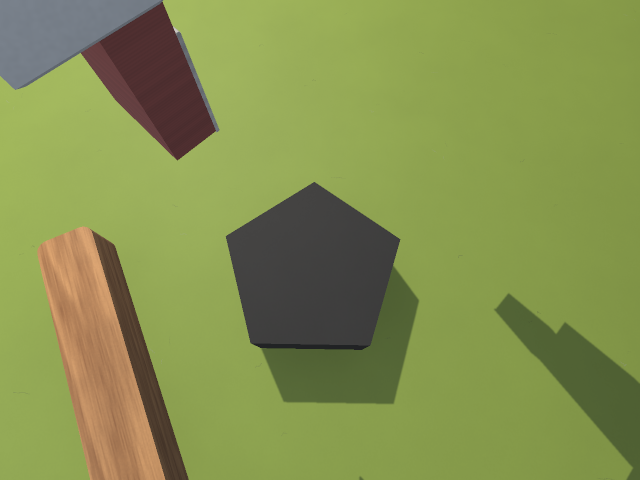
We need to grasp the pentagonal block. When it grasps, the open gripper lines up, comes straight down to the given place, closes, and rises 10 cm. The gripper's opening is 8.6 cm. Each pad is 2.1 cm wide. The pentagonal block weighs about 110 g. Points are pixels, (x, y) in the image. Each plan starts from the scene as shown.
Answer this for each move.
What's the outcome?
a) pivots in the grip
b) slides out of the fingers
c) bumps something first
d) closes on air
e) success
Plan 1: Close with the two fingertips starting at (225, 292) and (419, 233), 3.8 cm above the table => d
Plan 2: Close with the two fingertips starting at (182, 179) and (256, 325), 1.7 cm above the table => c
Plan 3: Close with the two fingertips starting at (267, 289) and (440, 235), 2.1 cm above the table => c
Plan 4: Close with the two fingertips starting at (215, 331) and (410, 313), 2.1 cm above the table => e
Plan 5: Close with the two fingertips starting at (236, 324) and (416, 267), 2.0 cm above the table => e
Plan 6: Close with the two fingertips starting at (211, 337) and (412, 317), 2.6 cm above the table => e
